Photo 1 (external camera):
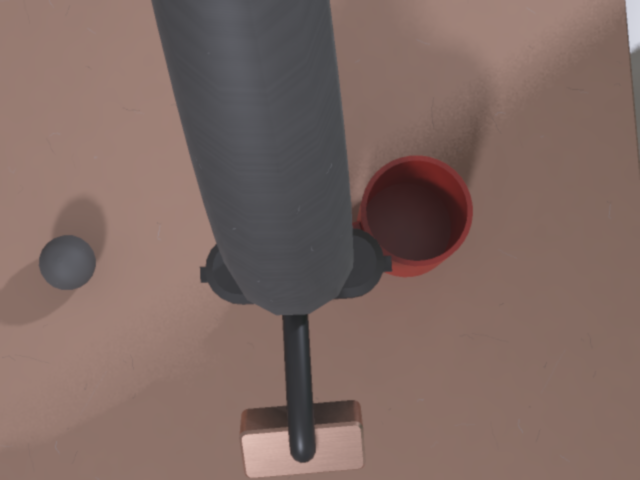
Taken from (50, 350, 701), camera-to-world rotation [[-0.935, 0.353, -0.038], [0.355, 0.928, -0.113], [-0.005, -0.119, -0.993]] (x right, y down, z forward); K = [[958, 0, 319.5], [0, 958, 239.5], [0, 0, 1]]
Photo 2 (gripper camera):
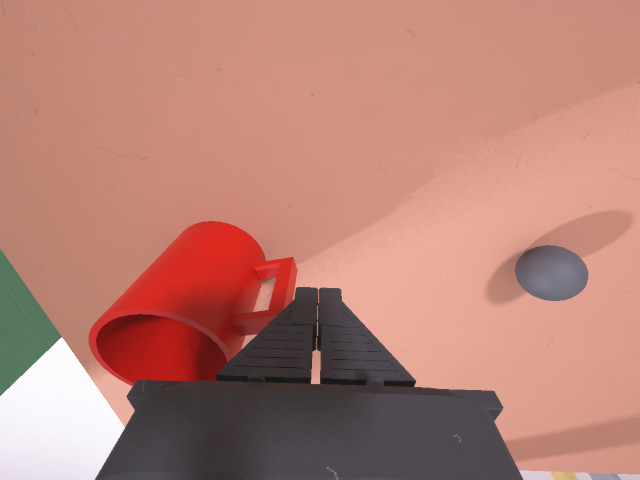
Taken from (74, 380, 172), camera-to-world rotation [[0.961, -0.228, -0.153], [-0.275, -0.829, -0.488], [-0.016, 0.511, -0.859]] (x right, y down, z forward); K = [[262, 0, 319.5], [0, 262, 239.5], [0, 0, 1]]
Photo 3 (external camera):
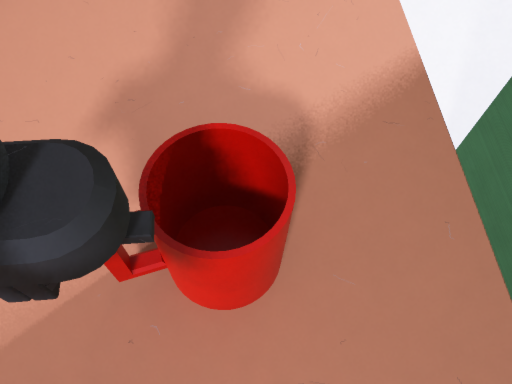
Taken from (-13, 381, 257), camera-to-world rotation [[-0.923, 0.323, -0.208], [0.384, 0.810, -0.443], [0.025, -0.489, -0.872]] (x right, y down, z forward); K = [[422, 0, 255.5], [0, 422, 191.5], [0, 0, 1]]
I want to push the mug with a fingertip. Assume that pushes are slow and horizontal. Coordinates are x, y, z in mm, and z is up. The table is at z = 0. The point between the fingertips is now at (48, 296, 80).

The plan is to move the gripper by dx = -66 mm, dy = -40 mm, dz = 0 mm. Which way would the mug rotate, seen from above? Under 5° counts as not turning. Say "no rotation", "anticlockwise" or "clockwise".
clockwise

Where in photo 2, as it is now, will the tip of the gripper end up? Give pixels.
(228, 371)

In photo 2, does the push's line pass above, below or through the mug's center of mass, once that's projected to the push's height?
Below it

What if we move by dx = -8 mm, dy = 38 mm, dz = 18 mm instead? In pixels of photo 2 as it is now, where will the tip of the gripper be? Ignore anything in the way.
(263, 262)

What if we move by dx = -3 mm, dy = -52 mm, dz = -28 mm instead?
(336, 327)

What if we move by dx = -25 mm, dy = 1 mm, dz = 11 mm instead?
(263, 326)
